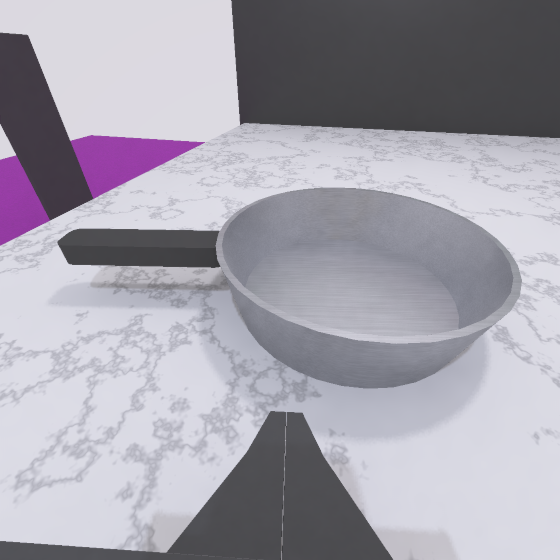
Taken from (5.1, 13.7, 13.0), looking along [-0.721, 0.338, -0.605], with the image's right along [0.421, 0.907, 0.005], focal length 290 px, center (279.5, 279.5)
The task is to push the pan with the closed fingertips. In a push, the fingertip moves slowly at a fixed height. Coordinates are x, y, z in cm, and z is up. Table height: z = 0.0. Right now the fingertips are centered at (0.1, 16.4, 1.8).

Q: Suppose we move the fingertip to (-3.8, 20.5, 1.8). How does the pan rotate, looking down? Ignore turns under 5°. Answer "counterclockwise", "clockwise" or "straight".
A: straight

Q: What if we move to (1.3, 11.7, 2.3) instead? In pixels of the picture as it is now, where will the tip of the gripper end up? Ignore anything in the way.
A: (163, 514)

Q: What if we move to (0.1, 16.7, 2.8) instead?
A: (293, 403)
